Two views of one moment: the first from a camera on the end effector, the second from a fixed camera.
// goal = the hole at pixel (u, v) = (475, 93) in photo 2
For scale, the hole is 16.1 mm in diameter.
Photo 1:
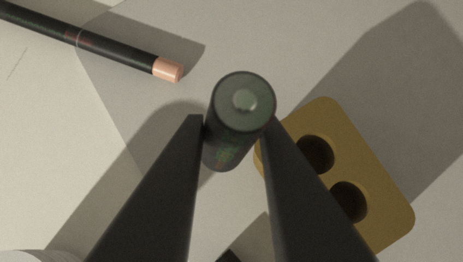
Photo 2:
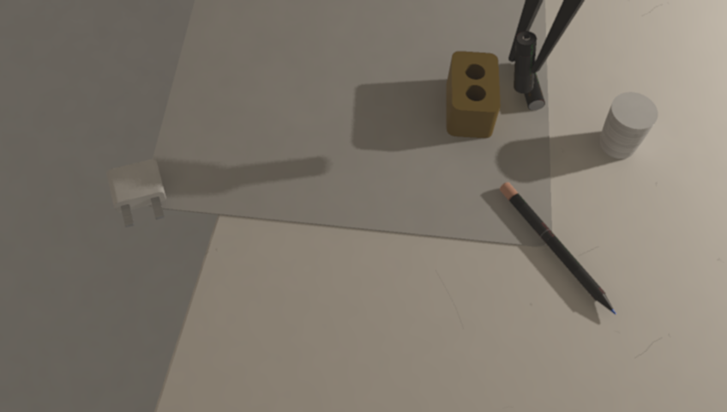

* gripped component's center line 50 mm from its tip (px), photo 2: (526, 38)
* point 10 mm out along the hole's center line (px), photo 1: (319, 149)
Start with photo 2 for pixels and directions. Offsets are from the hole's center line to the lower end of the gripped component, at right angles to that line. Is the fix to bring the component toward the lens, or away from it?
Away from the lens, 7.7 mm.
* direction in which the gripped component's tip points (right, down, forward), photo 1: [-0.12, 0.24, 0.96]
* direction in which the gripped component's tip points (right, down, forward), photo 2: [0.12, 0.55, 0.83]
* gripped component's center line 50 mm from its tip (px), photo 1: (244, 101)
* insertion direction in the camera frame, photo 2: [-0.04, 0.52, 0.85]
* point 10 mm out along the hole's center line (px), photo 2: (477, 84)
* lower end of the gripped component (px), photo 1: (221, 150)
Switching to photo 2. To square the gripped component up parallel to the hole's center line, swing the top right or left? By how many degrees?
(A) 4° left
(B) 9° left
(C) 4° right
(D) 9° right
D
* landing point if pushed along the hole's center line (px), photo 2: (515, 111)
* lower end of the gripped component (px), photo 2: (523, 86)
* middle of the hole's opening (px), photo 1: (315, 153)
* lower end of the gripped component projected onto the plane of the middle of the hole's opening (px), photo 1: (225, 161)
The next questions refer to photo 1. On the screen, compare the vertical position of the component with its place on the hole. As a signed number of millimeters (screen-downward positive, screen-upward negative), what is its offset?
+3.0 mm
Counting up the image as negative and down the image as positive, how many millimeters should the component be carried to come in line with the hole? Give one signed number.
-3.0 mm
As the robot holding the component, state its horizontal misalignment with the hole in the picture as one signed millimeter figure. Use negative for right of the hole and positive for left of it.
+33.7 mm
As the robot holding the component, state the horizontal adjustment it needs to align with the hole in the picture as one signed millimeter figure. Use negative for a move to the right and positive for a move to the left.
-33.7 mm
